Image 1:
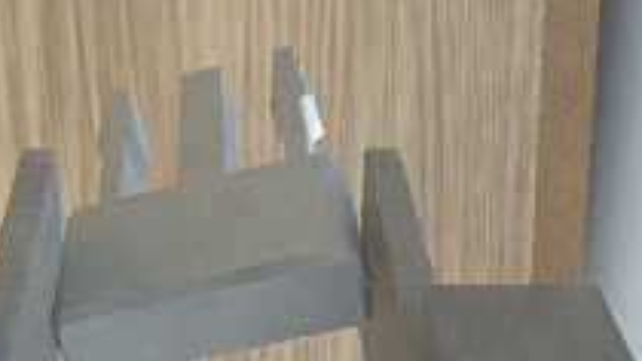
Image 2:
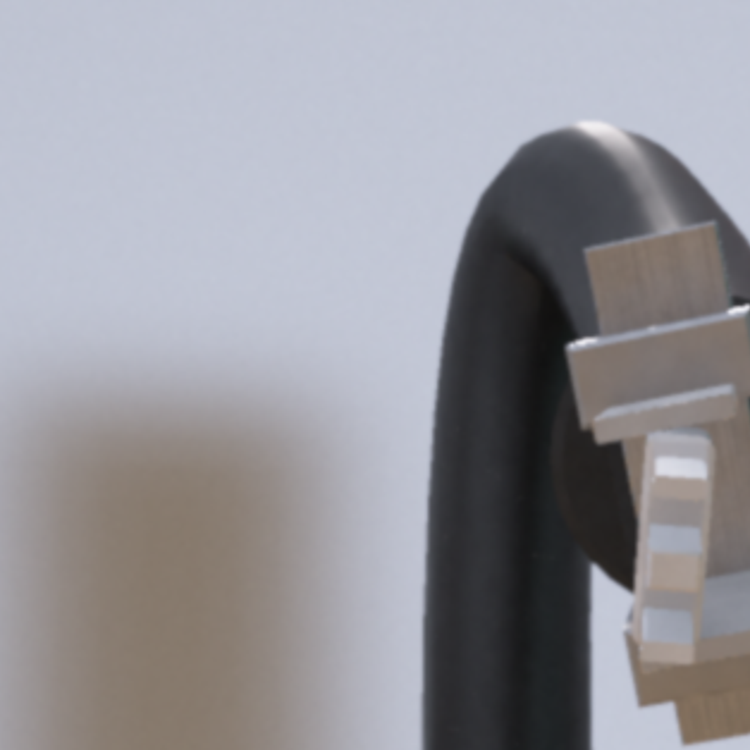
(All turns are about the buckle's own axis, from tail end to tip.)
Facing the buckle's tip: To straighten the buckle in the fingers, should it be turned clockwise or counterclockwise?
Counterclockwise
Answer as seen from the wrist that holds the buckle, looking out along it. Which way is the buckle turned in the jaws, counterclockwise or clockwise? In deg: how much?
Counterclockwise, 15°
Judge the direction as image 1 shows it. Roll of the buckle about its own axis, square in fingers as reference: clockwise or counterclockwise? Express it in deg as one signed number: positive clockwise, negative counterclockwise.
-15
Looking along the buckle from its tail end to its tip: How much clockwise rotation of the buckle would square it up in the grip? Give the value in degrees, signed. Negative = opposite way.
15
